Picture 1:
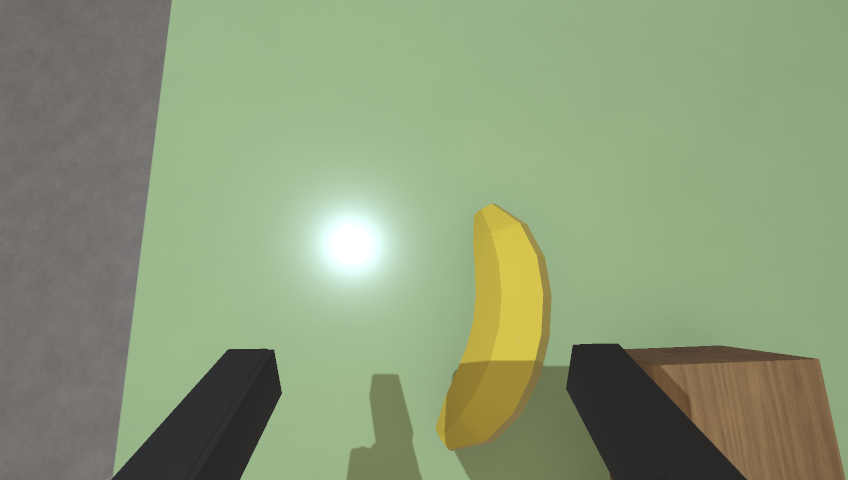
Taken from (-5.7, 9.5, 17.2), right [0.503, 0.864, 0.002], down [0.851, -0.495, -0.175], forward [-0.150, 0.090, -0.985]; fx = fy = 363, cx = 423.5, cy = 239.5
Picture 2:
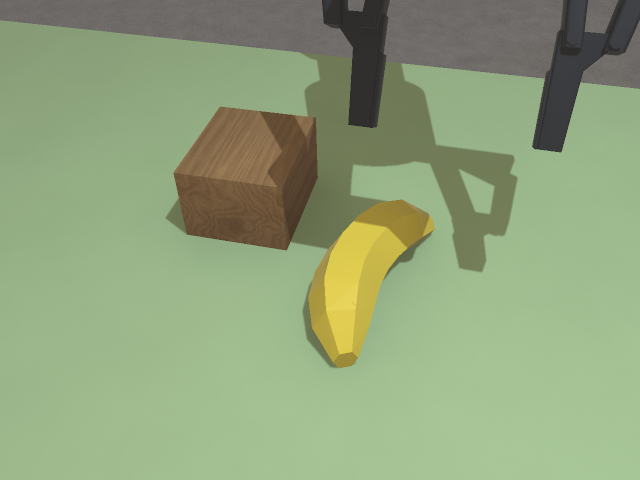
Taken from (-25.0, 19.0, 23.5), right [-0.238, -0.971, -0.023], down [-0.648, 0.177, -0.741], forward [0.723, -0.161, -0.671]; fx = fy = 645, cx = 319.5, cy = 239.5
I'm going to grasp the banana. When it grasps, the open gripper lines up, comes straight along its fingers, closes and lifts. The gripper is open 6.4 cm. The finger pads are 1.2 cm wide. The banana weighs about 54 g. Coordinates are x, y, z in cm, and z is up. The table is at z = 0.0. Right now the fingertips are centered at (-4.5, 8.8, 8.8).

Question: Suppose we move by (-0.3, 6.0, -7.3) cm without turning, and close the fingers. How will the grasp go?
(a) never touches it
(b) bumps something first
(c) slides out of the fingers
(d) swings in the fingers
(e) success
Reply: e

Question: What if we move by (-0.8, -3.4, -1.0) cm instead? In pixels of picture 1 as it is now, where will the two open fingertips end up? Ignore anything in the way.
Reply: (153, 407) and (417, 402)
